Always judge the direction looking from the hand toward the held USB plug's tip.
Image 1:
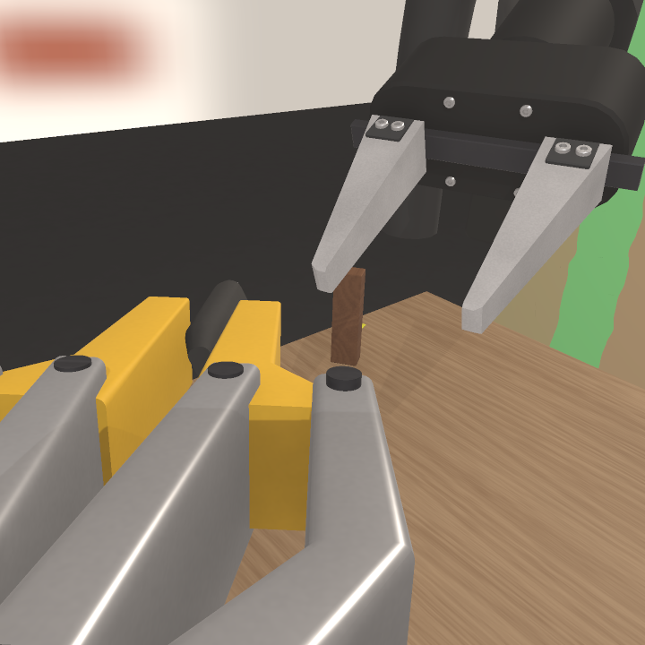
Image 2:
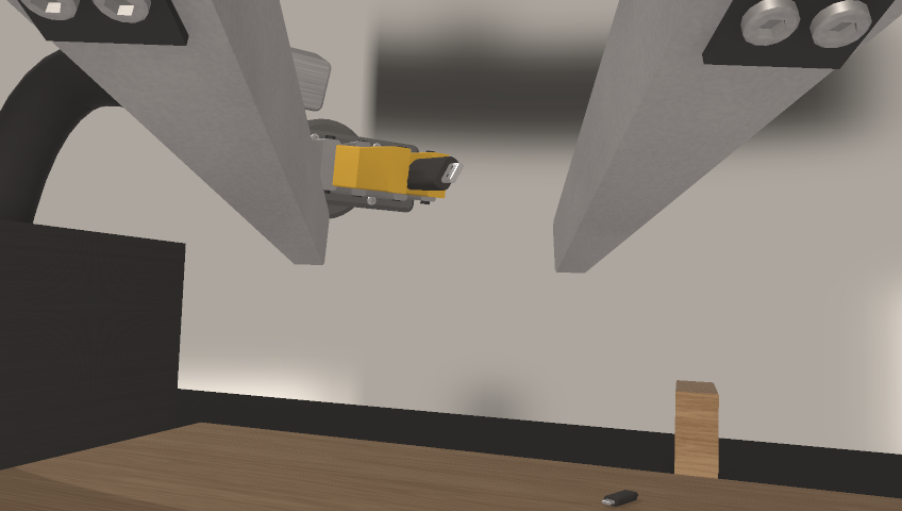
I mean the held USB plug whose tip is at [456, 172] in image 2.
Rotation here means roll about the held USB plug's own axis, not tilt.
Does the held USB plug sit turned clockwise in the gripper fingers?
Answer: No
